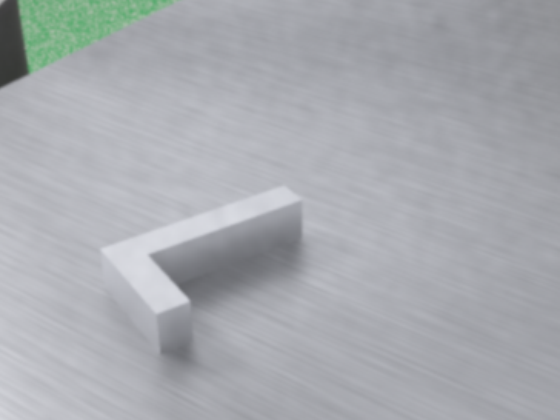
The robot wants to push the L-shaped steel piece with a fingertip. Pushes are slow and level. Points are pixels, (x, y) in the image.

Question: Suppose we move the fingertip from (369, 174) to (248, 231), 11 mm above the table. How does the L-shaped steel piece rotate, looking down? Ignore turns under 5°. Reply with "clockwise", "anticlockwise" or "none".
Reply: none
